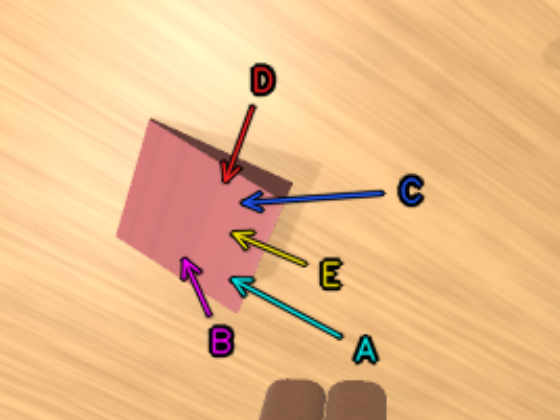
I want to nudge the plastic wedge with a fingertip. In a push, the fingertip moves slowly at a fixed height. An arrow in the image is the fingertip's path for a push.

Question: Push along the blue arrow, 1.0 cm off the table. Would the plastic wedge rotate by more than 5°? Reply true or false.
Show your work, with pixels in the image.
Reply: The push goes from (381, 193) to (244, 203).
In the image, it goes mostly left.
The center of mass is at (216, 223).
The push's line passes above the center of mass.
Pushing left, above the center of mass, turns it counterclockwise.
Answer: true
